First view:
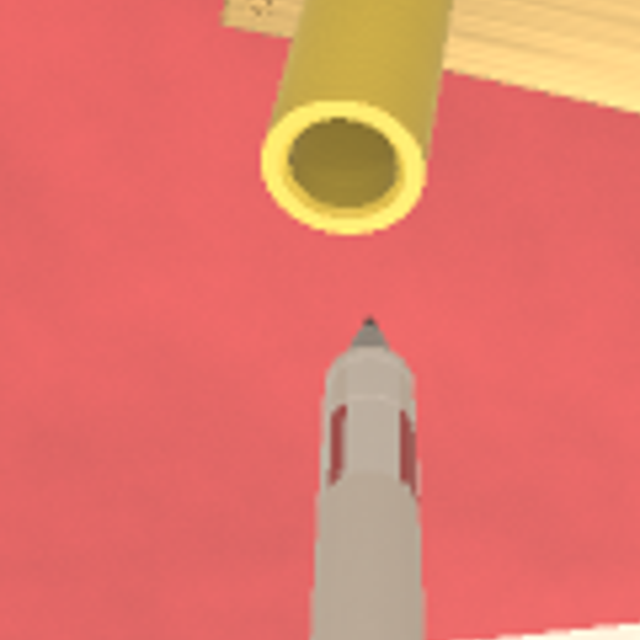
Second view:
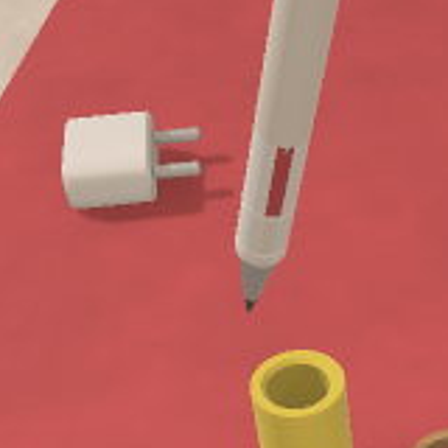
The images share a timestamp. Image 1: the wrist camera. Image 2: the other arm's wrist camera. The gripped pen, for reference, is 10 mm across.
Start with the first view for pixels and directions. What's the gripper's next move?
Tilt the gripped pen's rear end 3 degrees to the left and 19 degrees away from the viewer, pivoting on its leading end. Shift the gripped pen 7 mm to the left and 4 mm toward the viewer. Then push it straight in.
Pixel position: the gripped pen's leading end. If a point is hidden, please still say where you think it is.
[369, 321]
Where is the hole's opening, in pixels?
[342, 168]
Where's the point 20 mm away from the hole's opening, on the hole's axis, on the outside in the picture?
[322, 260]
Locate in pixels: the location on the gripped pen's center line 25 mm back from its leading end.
[369, 397]
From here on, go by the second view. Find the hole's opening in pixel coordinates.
[297, 382]
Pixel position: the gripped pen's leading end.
[248, 309]
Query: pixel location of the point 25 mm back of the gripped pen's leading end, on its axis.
[262, 236]
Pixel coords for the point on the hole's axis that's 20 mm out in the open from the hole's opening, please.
[287, 314]
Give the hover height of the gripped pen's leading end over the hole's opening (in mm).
25
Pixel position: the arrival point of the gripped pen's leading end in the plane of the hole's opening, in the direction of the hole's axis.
[263, 394]
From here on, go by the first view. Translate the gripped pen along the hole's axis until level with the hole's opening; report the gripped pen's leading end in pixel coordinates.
[391, 204]
